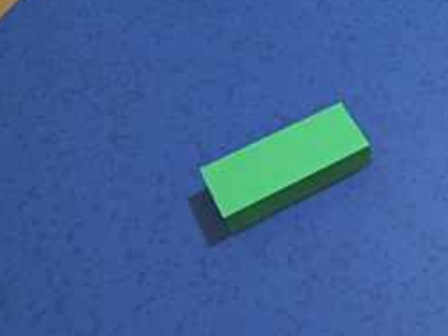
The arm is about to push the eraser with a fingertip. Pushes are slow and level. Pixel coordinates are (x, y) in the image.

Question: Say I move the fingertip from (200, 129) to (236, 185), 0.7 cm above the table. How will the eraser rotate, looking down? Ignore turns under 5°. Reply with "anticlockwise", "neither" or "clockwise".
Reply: anticlockwise

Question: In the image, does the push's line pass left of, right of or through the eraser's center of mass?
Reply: Left of it

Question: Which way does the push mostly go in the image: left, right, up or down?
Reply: down
